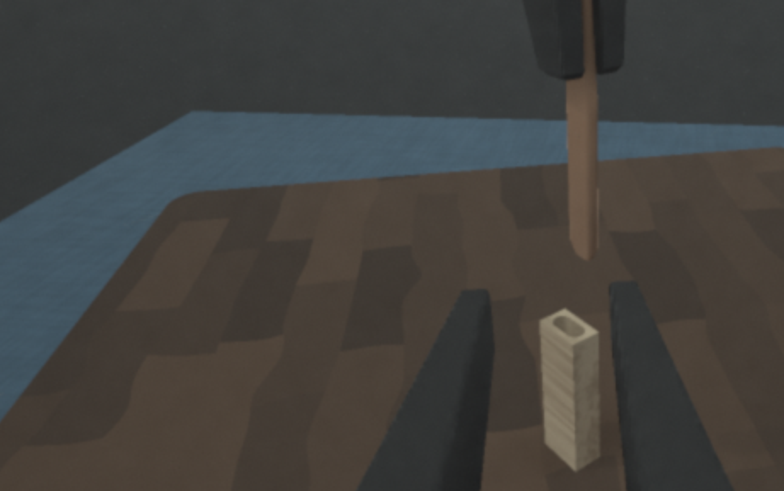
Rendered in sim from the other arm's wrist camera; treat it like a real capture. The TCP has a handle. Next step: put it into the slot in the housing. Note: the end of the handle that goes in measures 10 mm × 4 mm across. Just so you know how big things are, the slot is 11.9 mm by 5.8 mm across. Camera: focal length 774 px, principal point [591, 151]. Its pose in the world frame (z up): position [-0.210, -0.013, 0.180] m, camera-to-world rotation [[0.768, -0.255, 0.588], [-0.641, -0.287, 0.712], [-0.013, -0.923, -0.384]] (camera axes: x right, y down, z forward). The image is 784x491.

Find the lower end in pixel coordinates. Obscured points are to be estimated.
[584, 255]

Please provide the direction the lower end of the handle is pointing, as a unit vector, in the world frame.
[0.02, 0.03, -1.00]

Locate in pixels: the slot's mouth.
[568, 326]

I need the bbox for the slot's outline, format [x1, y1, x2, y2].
[552, 315, 585, 337]

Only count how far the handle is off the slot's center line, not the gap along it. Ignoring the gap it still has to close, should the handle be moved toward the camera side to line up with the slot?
No

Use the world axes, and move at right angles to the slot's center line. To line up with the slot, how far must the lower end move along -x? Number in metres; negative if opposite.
-0.0001

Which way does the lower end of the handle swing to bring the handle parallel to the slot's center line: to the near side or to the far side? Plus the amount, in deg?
Near side, 2.0 degrees

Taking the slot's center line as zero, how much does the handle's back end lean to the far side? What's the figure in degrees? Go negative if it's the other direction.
-2.0

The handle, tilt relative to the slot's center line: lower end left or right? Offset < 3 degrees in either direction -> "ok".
ok

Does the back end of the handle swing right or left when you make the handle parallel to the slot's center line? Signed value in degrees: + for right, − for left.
-0.2

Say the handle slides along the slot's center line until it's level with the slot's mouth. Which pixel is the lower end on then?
[585, 338]

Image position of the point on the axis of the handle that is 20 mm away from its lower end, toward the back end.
[583, 189]

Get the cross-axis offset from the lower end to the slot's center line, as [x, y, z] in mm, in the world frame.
[0.1, 7.9, 0.0]

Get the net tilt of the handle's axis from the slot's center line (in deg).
2.0 degrees
